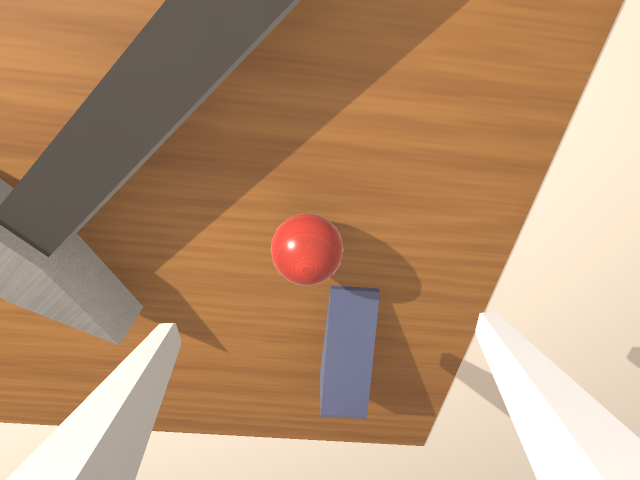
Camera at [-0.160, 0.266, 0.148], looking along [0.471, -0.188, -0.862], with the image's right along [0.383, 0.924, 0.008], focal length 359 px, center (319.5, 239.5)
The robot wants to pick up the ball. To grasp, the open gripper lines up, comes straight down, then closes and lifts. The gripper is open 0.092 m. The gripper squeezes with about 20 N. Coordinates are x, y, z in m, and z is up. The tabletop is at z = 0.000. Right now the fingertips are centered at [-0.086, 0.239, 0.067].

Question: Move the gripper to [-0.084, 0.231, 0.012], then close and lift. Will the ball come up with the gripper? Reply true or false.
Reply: true
